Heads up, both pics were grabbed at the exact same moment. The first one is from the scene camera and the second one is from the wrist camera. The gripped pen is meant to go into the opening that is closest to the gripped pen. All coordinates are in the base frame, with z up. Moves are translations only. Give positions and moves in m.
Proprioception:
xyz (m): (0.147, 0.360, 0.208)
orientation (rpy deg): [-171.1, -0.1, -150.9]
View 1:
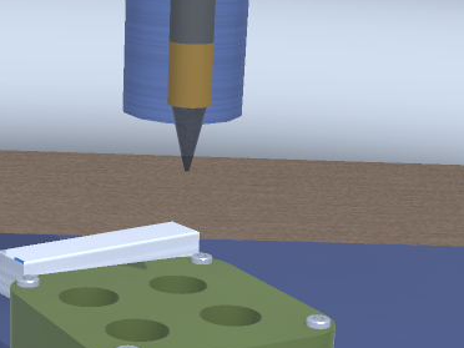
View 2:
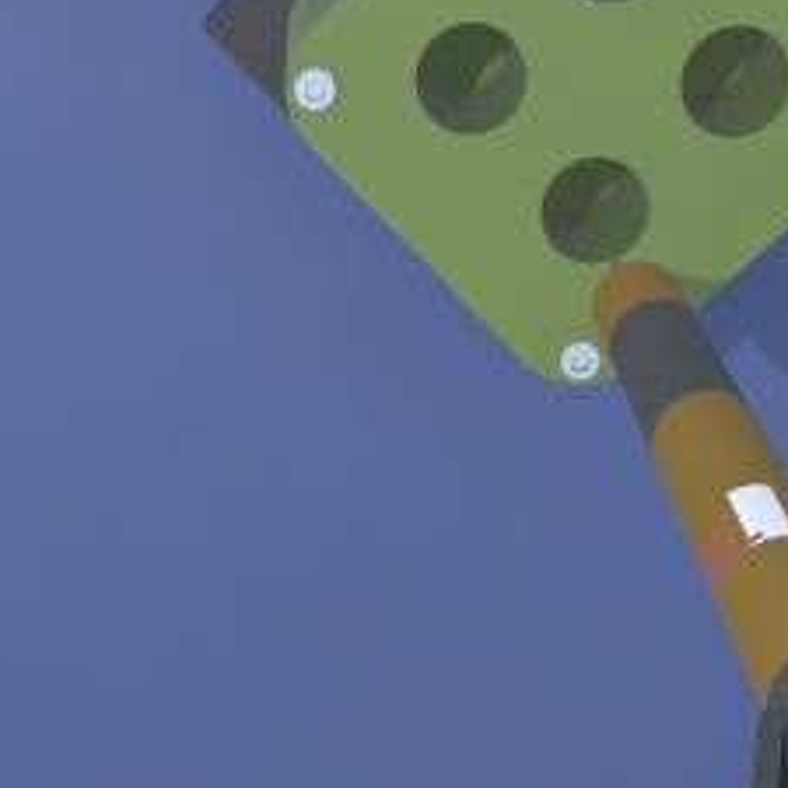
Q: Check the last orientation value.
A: [-171.1, -0.1, -150.9]
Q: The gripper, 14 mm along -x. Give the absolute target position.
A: (0.133, 0.360, 0.208)
